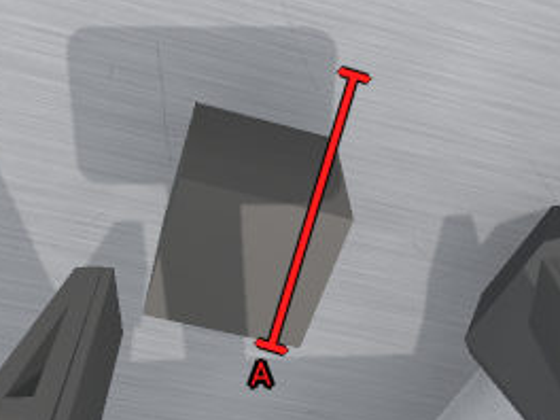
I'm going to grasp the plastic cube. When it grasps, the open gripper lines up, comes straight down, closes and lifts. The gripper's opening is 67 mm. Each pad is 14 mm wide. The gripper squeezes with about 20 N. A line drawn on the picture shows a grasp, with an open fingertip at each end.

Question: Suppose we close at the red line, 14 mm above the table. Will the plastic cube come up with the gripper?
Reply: Yes.
